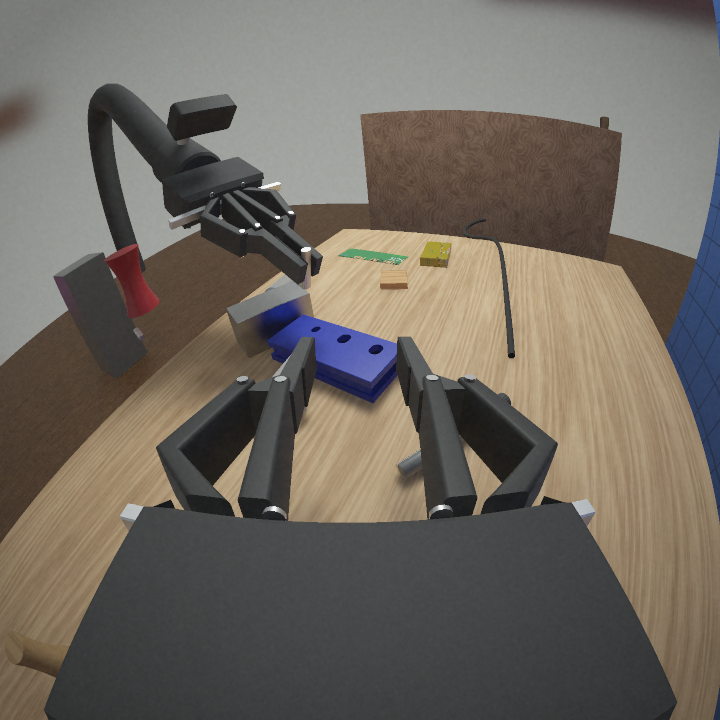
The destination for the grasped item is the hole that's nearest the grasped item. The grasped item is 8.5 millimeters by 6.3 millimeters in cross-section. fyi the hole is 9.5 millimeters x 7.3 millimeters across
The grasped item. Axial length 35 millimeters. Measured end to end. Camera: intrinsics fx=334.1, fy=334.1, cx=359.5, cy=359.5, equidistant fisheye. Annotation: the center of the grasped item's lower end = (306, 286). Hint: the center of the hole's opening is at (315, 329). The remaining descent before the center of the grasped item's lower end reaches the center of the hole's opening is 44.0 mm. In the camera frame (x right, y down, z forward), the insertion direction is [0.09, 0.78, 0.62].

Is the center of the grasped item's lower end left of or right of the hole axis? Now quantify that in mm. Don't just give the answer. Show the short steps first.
Bottom at (306, 286), hole at (315, 329)
Gap along the axis ≈ 44.0 mm
Pushed straight in, it lands at (314, 331)
Its miss has a component of 1.4 px left
Scale that way ≈ 1.12 px/mm
Offset = 1.4 / 1.12 = 1.2 mm
=> 1.2 mm left
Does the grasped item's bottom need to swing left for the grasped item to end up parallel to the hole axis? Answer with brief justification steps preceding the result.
Bottom at (306, 286)
30 mm back along its center line: (306, 255)
If it were straight, that would be at (299, 252)
The difference has a component of 5.7 px right
At about 1.3 px/mm, that's 5.7 / 1.3 = 4.4 mm
Its top leans asin(4.4 / 30) = 8° that way, so its bottom points left
=> No
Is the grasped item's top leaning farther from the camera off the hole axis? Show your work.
If it were straight, the grasped item would be seen about 65° from end-on
It's seen about 55° from end-on
Its top leans 65 - 55 = 10° closer to the camera, so its bottom points farther from the camera
=> No
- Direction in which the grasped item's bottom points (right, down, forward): [-0.09, 0.67, 0.73]
